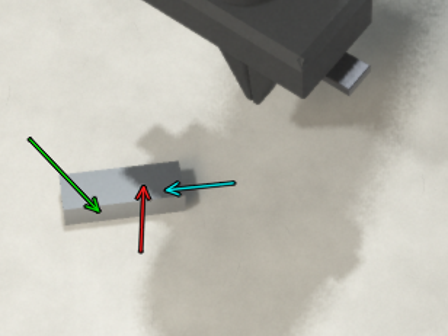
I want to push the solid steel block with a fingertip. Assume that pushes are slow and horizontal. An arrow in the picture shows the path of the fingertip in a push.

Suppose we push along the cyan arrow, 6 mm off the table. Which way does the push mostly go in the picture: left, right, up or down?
left

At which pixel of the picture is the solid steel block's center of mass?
[122, 192]

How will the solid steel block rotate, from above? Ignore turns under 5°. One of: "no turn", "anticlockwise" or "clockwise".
no turn
